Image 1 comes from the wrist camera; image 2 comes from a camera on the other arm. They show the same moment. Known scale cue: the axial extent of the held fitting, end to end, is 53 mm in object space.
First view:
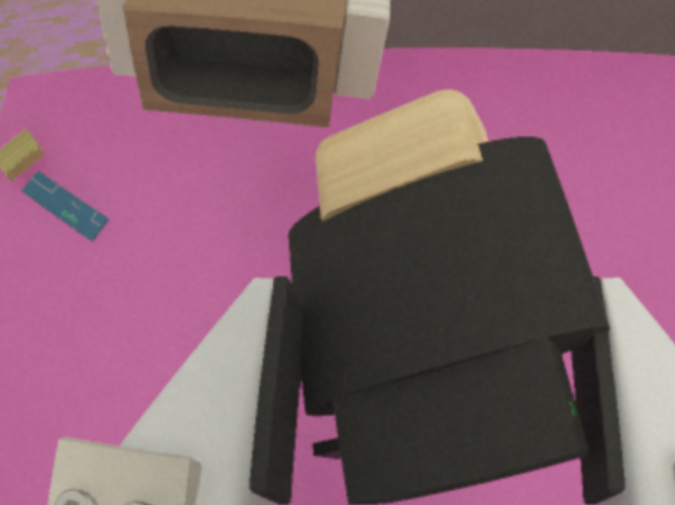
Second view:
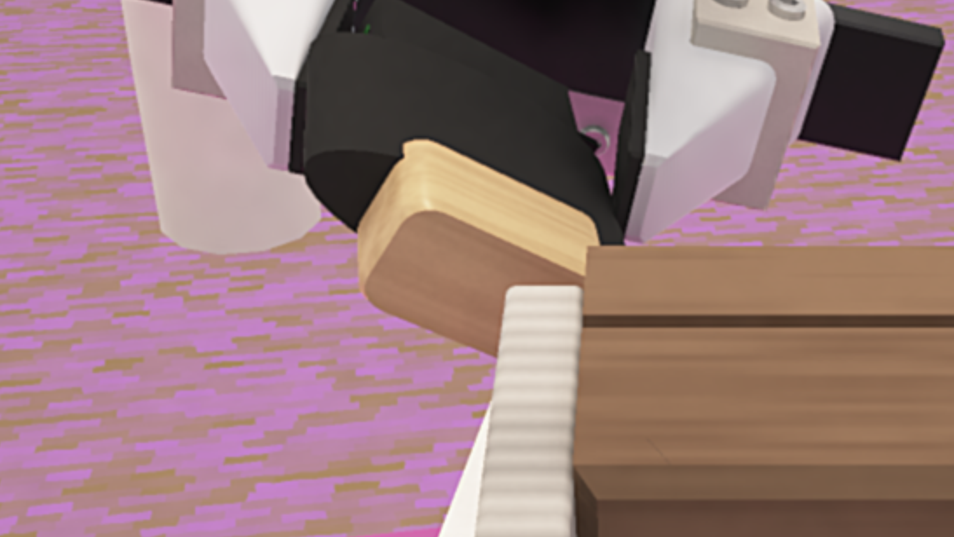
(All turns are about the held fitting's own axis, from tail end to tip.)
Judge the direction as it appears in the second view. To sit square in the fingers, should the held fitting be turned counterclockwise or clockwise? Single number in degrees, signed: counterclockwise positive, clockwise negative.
21
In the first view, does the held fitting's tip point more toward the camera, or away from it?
away
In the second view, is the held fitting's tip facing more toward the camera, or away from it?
toward
